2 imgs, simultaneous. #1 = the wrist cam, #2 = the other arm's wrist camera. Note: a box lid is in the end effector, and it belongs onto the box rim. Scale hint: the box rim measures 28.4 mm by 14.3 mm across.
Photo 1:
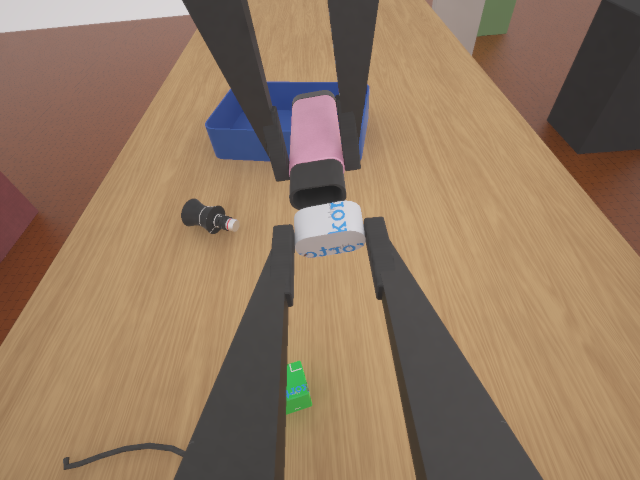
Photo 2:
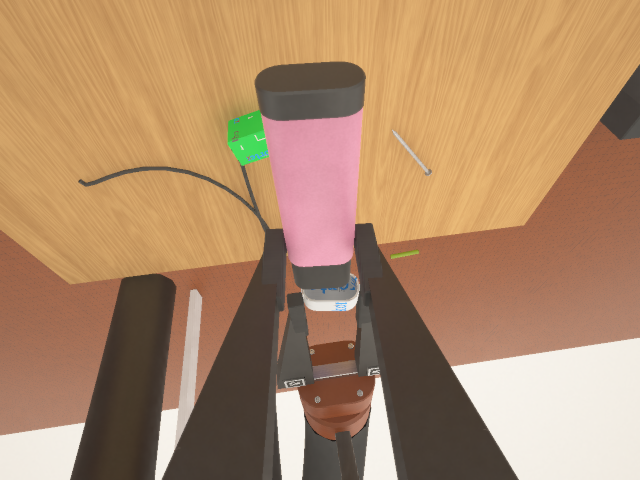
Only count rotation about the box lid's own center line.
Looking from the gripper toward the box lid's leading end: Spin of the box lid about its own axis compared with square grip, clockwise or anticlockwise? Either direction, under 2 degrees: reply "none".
Anticlockwise
